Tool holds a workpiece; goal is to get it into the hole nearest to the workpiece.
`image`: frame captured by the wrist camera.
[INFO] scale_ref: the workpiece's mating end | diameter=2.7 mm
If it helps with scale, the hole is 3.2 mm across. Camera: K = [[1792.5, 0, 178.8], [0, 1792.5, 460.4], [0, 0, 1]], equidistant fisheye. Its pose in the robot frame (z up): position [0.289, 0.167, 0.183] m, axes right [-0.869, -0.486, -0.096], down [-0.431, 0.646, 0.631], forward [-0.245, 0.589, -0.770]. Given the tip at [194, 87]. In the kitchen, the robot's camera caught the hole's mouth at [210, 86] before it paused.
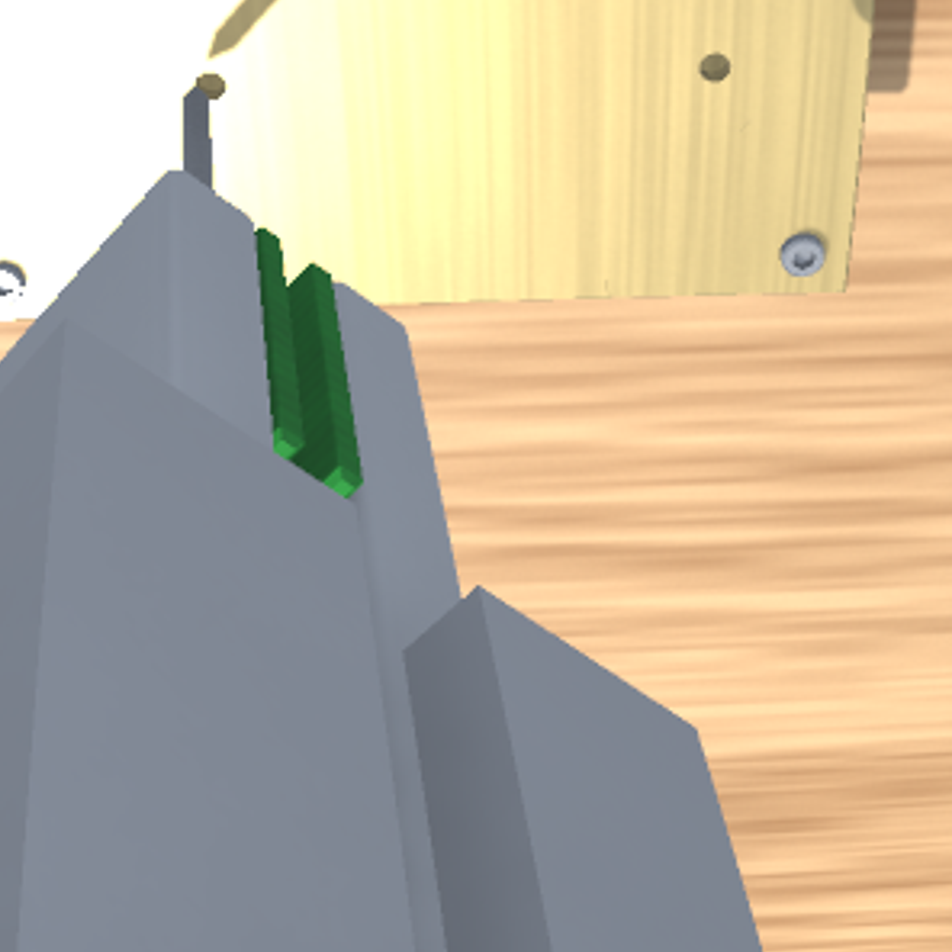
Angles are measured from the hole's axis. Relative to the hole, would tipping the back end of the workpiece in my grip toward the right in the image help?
No

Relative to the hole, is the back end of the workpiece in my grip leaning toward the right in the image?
Yes

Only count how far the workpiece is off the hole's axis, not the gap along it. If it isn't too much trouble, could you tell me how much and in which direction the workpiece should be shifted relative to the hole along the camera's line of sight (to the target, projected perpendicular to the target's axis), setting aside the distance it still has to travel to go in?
1 mm away from the camera

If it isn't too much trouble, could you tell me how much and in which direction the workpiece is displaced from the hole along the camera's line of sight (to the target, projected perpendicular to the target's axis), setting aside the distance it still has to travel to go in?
1 mm toward the camera

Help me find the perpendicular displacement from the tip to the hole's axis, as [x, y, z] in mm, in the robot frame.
[-1.8, 0.6, 0.0]

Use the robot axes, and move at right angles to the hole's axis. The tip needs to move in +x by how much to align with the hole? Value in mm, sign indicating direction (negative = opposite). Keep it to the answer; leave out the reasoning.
-2

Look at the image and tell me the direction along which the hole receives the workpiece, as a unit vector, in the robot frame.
[0.00, 0.00, -1.00]

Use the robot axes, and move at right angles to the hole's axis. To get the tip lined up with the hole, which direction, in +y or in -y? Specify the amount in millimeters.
+y, 1 mm

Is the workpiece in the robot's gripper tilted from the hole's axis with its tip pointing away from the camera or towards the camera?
away

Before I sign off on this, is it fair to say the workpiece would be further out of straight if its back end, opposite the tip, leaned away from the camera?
No

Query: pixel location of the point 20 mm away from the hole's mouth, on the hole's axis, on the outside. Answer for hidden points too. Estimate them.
[192, 188]

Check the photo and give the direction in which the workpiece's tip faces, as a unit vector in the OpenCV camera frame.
[-0.01, -0.56, 0.83]

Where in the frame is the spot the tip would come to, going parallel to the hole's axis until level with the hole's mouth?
[197, 73]

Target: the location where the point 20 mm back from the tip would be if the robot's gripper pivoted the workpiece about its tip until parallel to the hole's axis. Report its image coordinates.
[174, 191]

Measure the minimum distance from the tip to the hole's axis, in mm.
2 mm
